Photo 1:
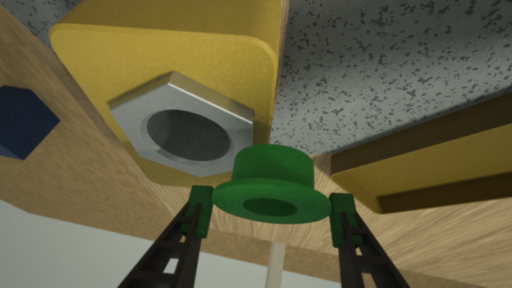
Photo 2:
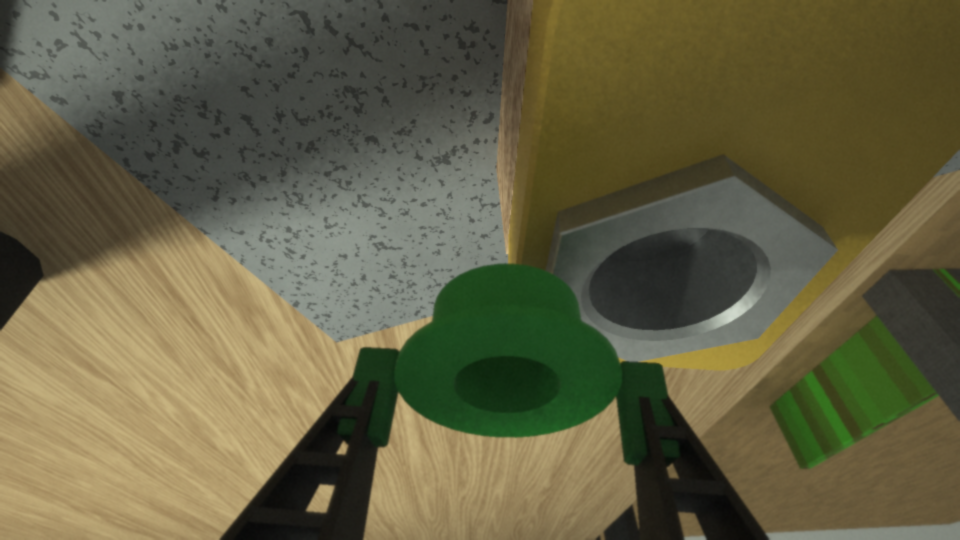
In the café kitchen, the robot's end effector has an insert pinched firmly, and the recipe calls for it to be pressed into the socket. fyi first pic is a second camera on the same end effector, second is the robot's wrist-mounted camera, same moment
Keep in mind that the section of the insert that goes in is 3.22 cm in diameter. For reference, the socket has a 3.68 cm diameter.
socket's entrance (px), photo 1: (188, 142)
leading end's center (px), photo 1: (273, 165)
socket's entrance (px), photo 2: (670, 292)
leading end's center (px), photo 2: (505, 315)
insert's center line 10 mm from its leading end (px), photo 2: (506, 353)
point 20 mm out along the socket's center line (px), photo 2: (693, 370)
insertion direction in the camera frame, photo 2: [0.06, -0.75, 0.66]
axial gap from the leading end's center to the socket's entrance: 8.6 mm
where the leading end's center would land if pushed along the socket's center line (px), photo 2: (506, 286)
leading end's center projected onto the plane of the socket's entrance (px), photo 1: (274, 148)
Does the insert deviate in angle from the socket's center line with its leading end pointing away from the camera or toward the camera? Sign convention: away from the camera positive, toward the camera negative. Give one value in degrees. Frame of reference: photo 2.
3.6
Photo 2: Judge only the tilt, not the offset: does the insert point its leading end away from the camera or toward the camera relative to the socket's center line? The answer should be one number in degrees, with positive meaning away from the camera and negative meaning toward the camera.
3.6
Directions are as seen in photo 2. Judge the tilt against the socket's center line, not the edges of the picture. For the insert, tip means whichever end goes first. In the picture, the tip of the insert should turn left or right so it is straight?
right
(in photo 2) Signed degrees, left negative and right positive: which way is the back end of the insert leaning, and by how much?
+2.5°
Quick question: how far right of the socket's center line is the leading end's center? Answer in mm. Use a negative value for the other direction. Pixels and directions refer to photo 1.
37.1
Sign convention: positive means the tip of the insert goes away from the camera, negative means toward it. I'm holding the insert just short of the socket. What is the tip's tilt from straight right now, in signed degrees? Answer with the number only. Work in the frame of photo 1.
-4.4
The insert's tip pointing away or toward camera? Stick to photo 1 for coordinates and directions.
toward
